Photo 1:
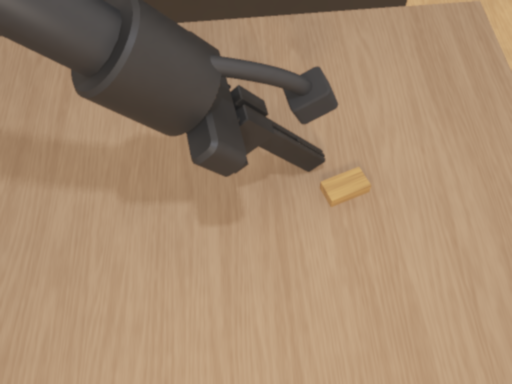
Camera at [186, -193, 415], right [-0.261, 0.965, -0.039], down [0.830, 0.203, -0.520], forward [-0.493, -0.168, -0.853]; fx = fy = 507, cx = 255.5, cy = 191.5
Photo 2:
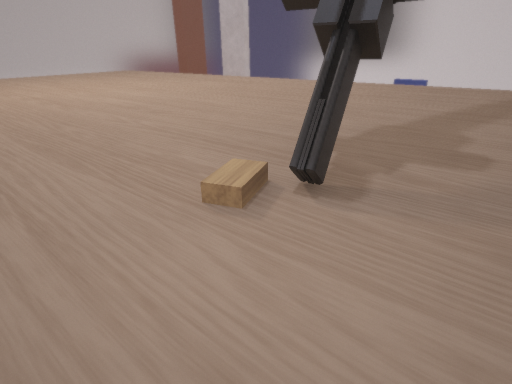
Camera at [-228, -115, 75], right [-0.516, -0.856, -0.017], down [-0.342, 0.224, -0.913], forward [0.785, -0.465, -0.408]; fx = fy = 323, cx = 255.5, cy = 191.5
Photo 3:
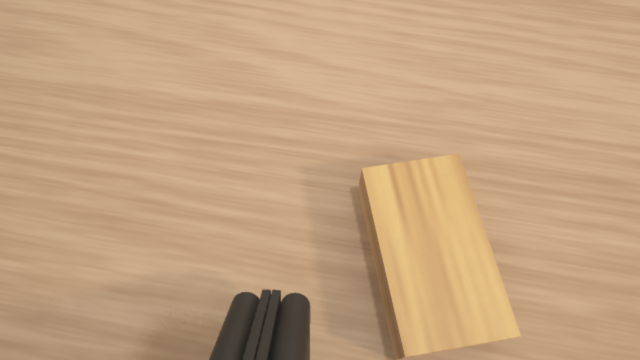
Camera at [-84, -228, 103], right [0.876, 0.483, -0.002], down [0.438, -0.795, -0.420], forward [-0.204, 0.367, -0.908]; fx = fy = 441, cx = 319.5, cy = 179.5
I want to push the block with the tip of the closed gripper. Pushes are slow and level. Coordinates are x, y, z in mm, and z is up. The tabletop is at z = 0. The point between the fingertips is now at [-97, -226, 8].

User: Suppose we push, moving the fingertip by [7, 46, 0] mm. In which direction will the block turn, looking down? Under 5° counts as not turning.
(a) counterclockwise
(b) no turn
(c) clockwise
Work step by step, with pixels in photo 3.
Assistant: The push goes from [272, 339] to [397, 175].
In photo 3, it goes mostly up.
The center of mass is at [428, 252].
The push's line passes left of the center of mass.
Pushing up, left of the center of mass, turns it clockwise.
Answer: c

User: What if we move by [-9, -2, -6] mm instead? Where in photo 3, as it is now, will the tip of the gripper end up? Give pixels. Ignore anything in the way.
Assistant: [234, 330]

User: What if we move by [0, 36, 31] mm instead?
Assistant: [365, 126]

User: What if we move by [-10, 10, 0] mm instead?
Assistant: [259, 272]

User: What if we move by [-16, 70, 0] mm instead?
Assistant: [358, 67]
